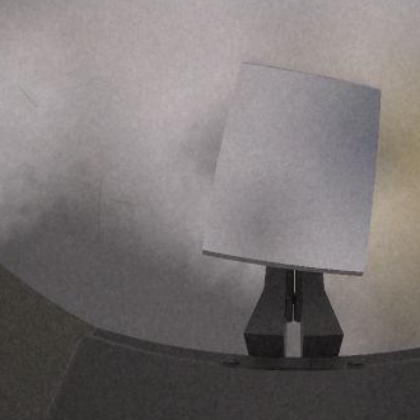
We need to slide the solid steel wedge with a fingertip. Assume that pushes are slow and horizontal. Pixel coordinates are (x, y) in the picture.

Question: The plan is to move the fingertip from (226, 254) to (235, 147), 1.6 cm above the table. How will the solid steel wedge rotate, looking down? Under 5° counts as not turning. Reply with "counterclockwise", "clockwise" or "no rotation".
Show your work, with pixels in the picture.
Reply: In the picture, it goes mostly up.
The center of mass is at (294, 173).
The push's line passes left of the center of mass.
Pushing up, left of the center of mass, turns it clockwise.
Answer: clockwise
